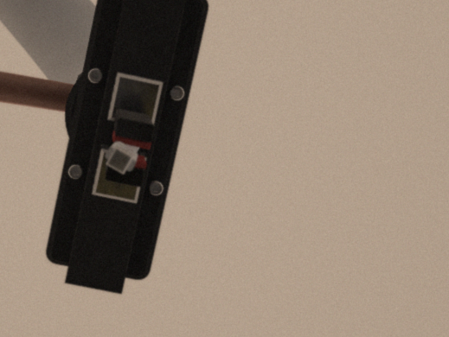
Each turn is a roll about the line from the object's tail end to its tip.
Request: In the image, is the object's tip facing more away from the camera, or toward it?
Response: toward
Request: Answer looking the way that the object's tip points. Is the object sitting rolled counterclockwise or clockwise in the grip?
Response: counterclockwise
